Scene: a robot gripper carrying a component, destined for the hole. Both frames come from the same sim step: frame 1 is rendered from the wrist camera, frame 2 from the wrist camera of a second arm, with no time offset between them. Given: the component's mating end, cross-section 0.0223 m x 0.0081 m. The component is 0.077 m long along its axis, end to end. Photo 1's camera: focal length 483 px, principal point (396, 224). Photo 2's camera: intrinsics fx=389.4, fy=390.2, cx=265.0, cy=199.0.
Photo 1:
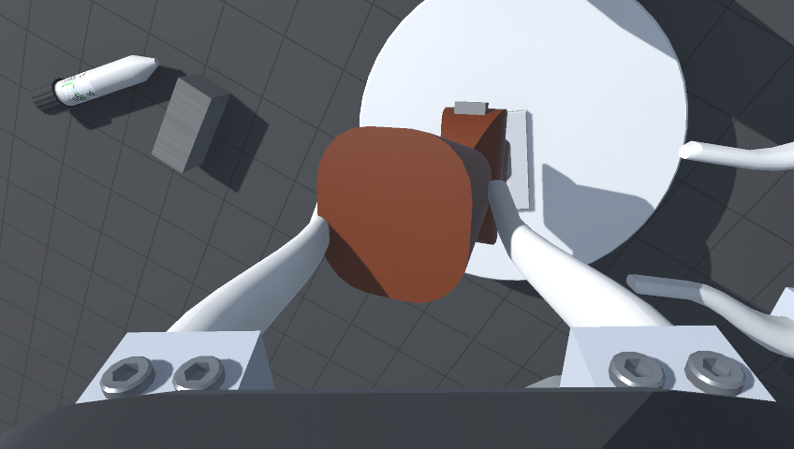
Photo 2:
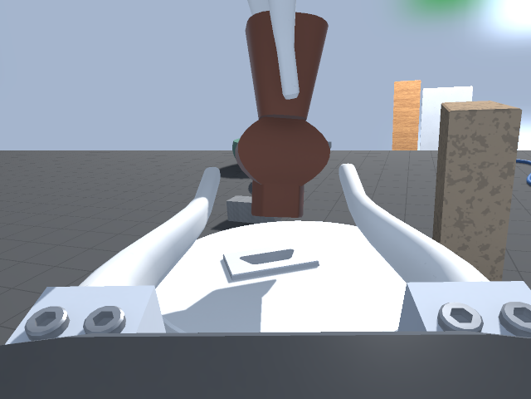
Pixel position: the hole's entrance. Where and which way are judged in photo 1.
(497, 164)
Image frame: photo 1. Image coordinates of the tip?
(496, 164)
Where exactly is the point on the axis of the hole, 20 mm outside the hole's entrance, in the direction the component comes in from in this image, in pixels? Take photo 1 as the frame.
(496, 181)
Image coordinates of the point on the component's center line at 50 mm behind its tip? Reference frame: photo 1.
(440, 190)
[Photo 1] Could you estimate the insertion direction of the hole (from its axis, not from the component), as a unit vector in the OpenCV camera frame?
[0.20, -0.38, 0.90]
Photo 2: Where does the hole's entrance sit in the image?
(269, 257)
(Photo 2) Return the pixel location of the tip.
(278, 216)
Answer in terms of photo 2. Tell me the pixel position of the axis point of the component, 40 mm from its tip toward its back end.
(282, 120)
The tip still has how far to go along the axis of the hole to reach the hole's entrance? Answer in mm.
17.3 mm
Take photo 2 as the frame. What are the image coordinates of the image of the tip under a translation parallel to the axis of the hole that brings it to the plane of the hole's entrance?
(280, 255)
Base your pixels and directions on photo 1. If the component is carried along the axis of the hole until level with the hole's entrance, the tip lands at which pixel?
(496, 150)
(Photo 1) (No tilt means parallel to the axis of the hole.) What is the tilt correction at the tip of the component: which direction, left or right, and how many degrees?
Left, 15°
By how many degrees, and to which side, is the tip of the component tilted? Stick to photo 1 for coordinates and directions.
15° to the right
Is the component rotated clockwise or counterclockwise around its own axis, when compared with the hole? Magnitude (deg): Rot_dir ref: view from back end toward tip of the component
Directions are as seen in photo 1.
clockwise, 7°
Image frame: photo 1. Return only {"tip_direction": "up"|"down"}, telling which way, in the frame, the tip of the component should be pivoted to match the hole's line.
{"tip_direction": "up"}
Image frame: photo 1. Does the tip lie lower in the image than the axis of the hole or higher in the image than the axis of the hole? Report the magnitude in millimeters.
higher, 4.9 mm
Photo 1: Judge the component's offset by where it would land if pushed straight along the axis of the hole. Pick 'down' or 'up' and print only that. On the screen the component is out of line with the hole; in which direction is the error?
up
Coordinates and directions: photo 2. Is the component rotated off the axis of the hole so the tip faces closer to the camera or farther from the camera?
closer
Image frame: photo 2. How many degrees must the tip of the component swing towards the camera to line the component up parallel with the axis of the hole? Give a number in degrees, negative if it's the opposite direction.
-16
